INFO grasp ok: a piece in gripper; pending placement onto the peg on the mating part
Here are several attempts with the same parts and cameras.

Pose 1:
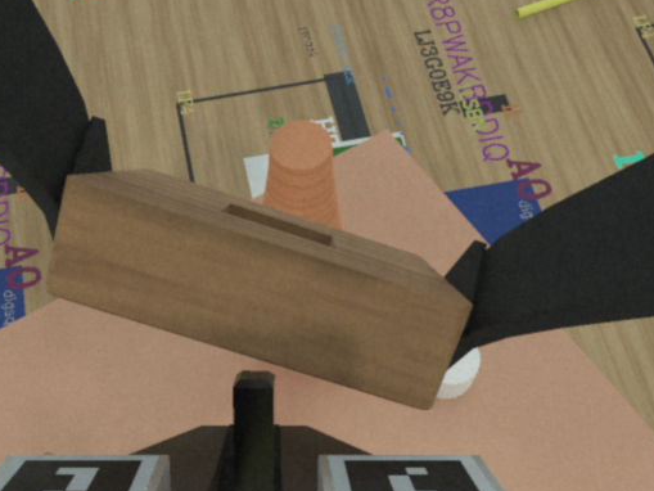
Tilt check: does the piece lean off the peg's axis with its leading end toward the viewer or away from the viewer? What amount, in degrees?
2.0 degrees toward
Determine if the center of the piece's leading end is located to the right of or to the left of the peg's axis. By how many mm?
0.1 mm left
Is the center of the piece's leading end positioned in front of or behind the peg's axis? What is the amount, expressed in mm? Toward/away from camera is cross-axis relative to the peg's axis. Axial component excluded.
4.4 mm in front
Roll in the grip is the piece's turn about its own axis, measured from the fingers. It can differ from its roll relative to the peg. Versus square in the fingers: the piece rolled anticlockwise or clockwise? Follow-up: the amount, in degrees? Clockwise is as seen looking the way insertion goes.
0.0 degrees
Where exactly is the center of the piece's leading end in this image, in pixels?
(253, 314)
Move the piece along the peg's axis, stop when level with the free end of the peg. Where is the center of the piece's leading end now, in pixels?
(254, 383)
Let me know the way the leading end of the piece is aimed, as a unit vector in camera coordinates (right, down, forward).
[-0.29, 0.90, 0.33]
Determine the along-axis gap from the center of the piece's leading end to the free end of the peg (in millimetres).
11.3

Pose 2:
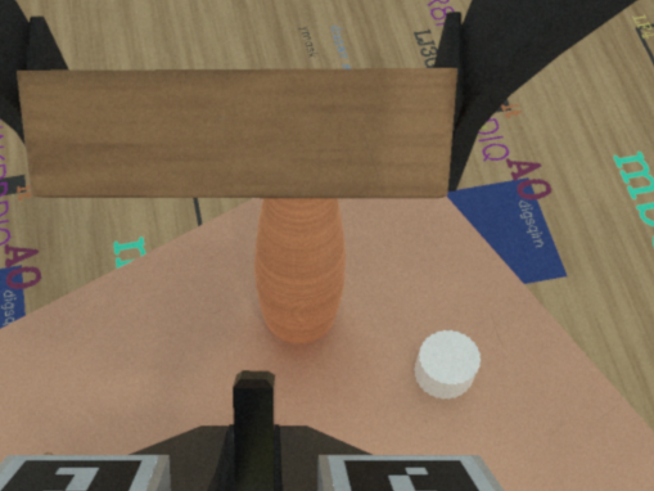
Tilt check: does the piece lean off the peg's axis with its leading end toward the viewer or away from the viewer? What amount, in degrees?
0.0 degrees
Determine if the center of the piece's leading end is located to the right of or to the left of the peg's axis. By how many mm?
0.0 mm
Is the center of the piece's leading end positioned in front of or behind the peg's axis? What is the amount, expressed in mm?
0.0 mm
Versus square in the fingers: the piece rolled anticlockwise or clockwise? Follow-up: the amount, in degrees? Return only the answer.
0.0 degrees
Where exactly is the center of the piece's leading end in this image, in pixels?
(251, 179)
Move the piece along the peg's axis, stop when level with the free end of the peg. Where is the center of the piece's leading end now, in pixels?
(254, 374)
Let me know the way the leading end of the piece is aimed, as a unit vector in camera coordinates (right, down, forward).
[0.00, 0.92, 0.38]
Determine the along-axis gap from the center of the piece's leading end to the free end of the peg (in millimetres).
30.8

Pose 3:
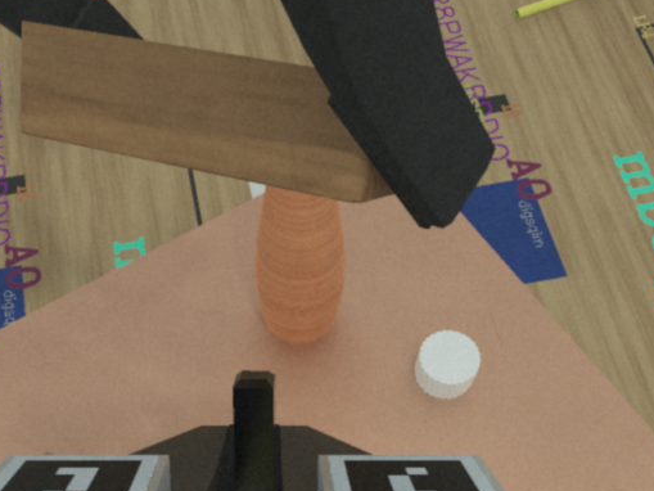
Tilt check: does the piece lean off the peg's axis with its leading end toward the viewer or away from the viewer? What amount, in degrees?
1.7 degrees away
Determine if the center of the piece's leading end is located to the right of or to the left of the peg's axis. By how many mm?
0.1 mm right
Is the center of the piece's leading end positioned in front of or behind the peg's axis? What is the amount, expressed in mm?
7.5 mm behind
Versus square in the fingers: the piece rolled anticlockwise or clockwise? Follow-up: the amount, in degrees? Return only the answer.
27.6 degrees anticlockwise
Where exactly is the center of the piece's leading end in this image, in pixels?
(252, 160)
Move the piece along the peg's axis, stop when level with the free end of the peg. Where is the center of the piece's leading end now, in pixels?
(254, 360)
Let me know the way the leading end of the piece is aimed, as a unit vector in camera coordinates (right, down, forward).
[-0.15, 0.90, 0.40]
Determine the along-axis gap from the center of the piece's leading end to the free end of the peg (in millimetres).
33.0

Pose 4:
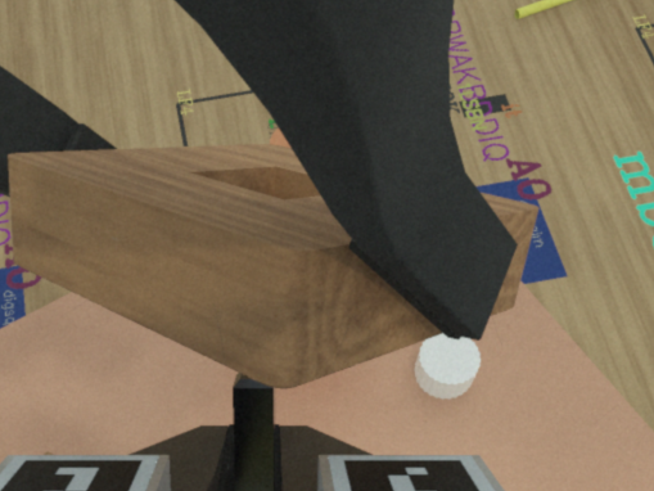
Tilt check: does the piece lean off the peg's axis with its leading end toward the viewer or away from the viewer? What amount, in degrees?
4.7 degrees away
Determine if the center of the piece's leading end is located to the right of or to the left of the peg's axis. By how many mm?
2.4 mm right
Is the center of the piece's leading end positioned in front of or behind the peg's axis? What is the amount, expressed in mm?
13.9 mm in front
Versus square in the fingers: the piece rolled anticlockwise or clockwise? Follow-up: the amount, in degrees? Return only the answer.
0.0 degrees
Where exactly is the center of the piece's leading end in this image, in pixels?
(269, 284)
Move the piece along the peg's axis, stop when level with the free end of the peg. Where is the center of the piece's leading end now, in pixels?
(270, 404)
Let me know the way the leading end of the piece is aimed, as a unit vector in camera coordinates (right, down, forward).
[-0.10, 0.88, 0.45]
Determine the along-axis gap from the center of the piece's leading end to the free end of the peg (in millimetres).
17.9

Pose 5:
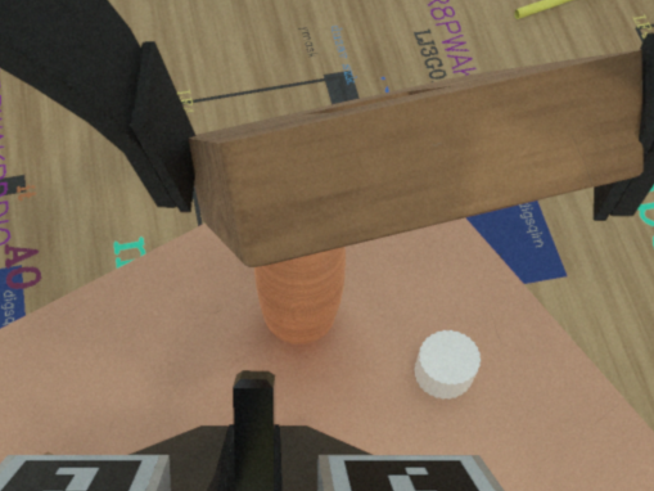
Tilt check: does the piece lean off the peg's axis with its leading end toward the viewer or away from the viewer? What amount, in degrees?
1.3 degrees away
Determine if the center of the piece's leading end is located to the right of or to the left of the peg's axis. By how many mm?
20.0 mm right
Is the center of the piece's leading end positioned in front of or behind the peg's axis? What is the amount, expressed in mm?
1.1 mm in front
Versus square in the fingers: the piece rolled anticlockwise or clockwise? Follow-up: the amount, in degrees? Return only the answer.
21.3 degrees anticlockwise
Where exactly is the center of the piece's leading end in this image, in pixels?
(386, 201)
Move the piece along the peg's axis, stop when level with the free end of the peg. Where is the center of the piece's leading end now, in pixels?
(377, 378)
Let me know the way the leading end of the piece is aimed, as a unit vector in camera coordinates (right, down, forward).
[0.20, 0.90, 0.39]
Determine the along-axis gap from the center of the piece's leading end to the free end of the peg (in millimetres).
27.7

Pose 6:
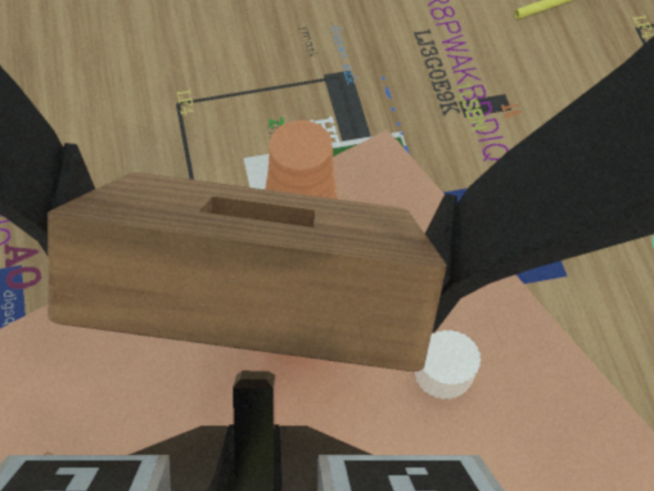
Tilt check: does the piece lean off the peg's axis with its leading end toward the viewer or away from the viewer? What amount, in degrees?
1.8 degrees away
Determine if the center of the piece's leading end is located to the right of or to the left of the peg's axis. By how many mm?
0.5 mm left
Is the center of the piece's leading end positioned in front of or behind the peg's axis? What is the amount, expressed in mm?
2.1 mm behind
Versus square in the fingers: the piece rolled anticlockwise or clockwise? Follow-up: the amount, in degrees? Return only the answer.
0.1 degrees anticlockwise
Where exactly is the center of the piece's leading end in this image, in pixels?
(250, 299)
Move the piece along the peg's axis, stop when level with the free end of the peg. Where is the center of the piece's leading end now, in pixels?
(251, 370)
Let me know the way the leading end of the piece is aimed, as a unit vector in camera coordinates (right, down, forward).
[-0.12, 0.91, 0.41]
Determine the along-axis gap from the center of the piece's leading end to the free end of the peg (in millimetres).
12.1

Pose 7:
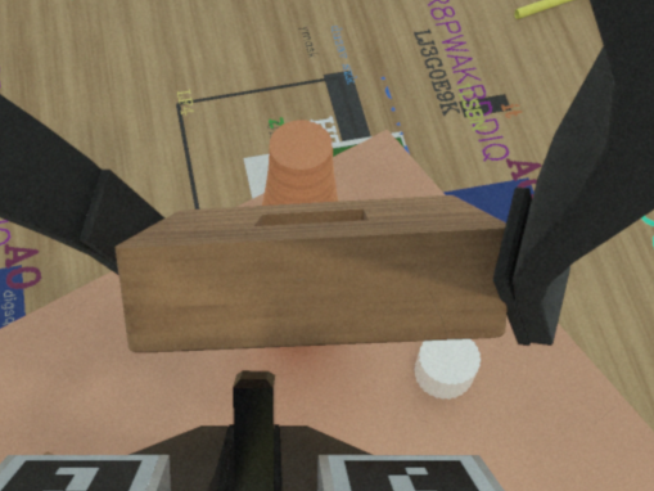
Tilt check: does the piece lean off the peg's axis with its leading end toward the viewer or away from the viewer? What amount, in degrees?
1.8 degrees toward
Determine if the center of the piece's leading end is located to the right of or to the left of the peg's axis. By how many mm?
10.0 mm right
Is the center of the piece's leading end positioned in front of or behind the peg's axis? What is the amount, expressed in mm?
3.2 mm behind
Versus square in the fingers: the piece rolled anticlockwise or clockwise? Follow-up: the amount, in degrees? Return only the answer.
25.3 degrees anticlockwise
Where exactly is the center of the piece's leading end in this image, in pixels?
(315, 305)
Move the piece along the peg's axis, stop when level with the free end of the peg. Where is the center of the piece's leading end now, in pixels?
(314, 368)
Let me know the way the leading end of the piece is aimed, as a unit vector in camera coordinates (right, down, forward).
[0.06, 0.93, 0.35]
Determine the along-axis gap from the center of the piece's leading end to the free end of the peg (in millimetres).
10.8

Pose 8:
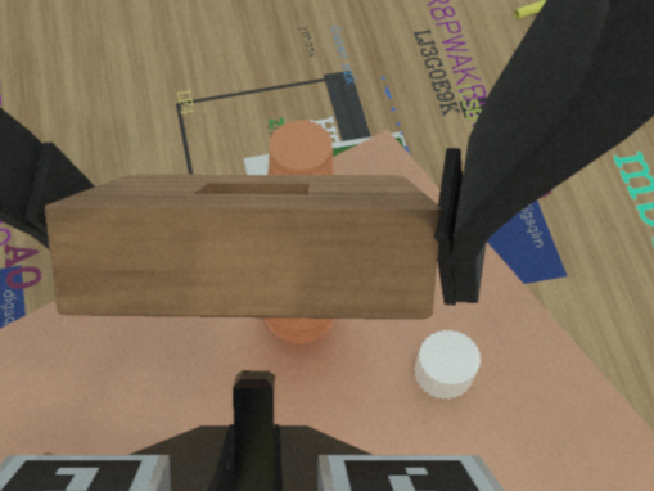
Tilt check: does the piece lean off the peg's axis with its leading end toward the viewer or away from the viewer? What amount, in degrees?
0.1 degrees toward
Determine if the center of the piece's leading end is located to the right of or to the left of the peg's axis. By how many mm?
0.4 mm right
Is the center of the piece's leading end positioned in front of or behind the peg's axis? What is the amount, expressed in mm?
4.3 mm behind
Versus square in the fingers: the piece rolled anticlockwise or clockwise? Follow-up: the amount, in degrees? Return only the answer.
15.2 degrees anticlockwise
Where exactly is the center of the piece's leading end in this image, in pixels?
(255, 278)
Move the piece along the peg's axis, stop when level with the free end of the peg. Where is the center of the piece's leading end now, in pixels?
(256, 366)
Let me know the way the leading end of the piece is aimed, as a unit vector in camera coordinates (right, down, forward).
[0.00, 0.92, 0.38]
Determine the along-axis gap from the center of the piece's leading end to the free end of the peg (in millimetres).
15.0
